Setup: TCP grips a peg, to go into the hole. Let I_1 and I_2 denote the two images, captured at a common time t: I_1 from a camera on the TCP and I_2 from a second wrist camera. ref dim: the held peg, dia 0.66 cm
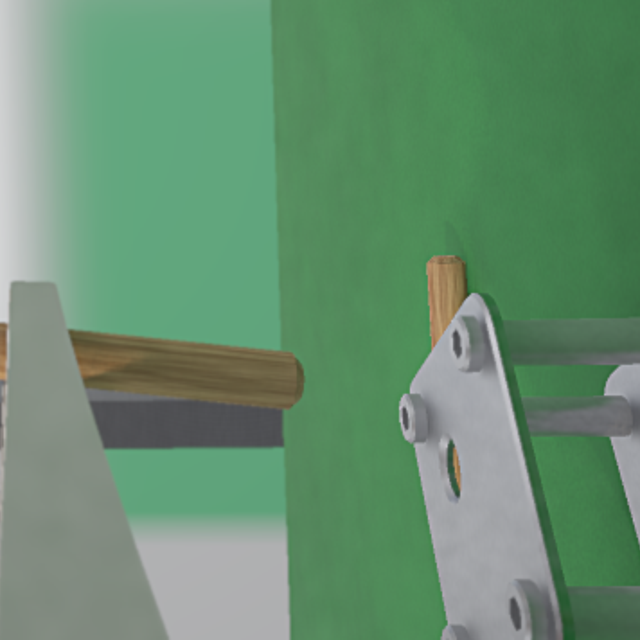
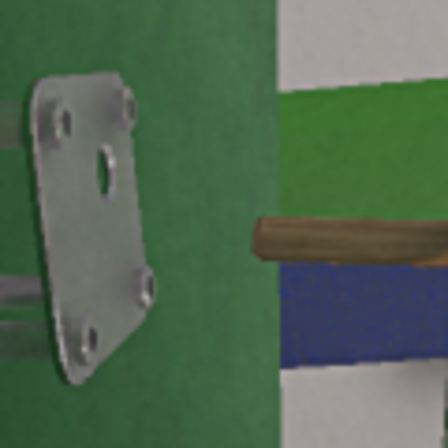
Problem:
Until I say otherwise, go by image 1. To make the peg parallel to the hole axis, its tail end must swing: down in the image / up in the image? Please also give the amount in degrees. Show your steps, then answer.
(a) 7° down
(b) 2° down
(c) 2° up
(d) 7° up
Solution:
Tip at (299, 381)
20 mm back along its center line: (126, 363)
If it were straight, that would be at (124, 384)
The difference has a component of 19.9 px up in the image
At about 8.79 px/mm, that's 19.9 / 8.79 = 2.3 mm
Its tail end leans asin(2.3 / 20) = 7° that way, so its tip points down in the image
Final answer: a
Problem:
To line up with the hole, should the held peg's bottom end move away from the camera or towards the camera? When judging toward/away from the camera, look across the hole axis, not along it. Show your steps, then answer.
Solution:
Image 1: tip at (299, 381), hole at (449, 468)
Image 2: tip at (253, 238), hole at (106, 172)
Let g be the gap along the axis, d the offset away from image 1's camera, and s the offset downward in image 1
s ≈ -10.0 mm
In image 1 it looks 15.0 mm out along the axis: 0.96 g + 0.27 d + 0.01 s = 15.0
In image 2 it looks 10.6 mm across the axis (down is positive): -0.98 d - 0.2 s = 10.6
Solving: g = 18.2 mm, d = -8.8 mm
Final answer: Away
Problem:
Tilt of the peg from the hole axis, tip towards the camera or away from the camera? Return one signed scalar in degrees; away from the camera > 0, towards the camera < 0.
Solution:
5
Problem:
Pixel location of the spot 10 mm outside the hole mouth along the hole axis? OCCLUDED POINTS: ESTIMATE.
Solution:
(363, 469)
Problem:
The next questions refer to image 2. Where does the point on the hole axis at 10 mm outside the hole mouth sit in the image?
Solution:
(177, 168)
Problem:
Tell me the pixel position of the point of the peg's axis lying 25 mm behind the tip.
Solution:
(430, 243)
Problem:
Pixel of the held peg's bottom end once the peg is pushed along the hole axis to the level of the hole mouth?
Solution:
(129, 245)
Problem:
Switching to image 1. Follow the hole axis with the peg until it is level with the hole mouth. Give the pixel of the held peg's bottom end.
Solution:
(462, 379)
